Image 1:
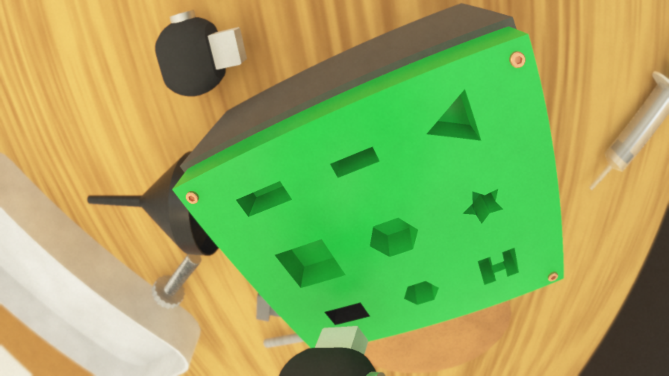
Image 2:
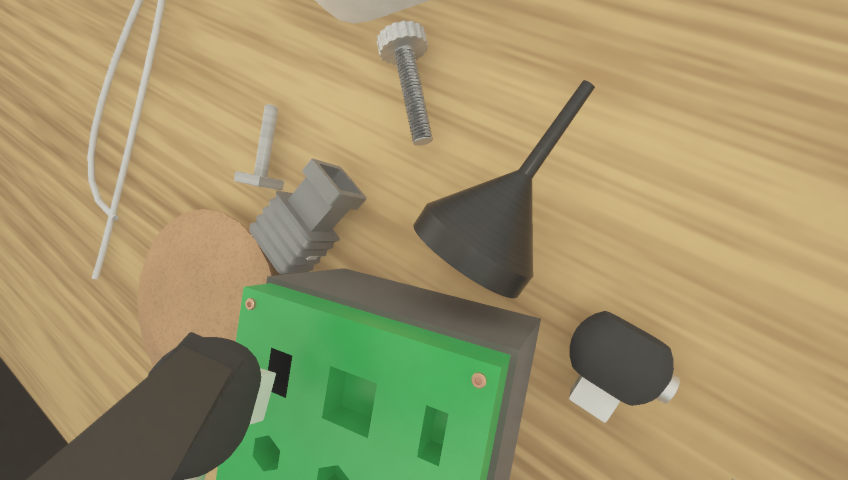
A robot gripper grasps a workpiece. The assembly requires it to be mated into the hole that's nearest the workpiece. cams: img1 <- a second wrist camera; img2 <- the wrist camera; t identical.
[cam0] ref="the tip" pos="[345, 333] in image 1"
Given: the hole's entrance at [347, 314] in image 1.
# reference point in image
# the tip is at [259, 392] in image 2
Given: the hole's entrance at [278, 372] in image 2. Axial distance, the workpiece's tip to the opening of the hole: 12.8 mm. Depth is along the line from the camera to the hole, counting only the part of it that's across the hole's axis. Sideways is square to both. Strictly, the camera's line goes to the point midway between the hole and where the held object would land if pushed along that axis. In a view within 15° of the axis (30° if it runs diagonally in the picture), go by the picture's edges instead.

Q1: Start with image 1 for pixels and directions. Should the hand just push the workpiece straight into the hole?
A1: No. Swing the workpiece's tail end 14.0 degrees right and 2.3 degrees towards the camera, pivoting on its tip. Turn it 2.4 degrees clockwise, as seen from its tail end. Move the workpiece 4 mm away from the camera. Then push it straight in.

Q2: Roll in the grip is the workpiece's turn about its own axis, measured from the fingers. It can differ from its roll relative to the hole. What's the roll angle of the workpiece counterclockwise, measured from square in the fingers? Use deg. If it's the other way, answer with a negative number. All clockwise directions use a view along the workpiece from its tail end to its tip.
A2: 30.6

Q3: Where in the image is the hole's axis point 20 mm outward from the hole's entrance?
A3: [345, 355]

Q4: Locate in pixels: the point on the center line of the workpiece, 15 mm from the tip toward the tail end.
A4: [333, 367]

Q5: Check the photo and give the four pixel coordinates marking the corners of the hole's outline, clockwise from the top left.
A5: [323, 311], [360, 302], [370, 316], [335, 325]

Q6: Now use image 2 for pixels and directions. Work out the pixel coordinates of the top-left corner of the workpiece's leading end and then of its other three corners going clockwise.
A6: [254, 367], [276, 373], [264, 418], [242, 411]

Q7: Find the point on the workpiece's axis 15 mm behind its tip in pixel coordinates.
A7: [226, 399]

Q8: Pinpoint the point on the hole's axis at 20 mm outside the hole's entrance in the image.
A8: [233, 391]

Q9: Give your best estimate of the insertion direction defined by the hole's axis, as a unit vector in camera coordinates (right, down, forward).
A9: [0.39, 0.00, 0.92]

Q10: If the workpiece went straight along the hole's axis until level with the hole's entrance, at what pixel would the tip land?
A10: [286, 380]

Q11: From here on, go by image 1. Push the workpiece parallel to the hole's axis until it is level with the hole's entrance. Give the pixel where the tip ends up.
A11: [346, 307]
